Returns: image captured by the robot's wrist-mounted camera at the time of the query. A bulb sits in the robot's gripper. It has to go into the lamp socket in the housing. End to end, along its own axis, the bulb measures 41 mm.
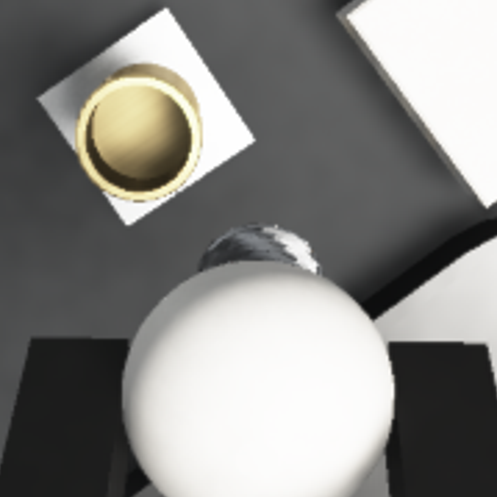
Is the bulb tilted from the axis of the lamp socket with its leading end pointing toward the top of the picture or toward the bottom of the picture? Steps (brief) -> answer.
Leading end at x=260, y=281
30 mm back along its center line: x=257, y=400
If it were straight, that would be at x=275, y=354
The difference has a component of 47.2 px toward the bottom of the picture
At about 11.04 px/mm, that's 47.2 / 11.04 = 4.3 mm
Its tail end leans asin(4.3 / 30) = 8° that way, so its leading end points toward the top of the picture
Final answer: up
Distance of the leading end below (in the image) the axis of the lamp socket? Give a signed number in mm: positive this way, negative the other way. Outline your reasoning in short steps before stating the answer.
Leading end at x=260, y=281, lamp socket at x=138, y=139
Gap along the axis ≈ 43.3 mm
Pushed straight in, it lands at x=246, y=216
Its miss has a component of 77.3 px toward the bottom of the picture
Scale that way ≈ 7.23 px/mm
Offset = 77.3 / 7.23 = 10.7 mm
Final answer: +10.7
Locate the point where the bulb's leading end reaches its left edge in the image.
x=198, y=280
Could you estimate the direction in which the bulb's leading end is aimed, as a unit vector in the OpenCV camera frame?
[0.02, -0.39, 0.92]
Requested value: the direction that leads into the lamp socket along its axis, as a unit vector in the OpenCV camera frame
[-0.03, -0.26, 0.97]
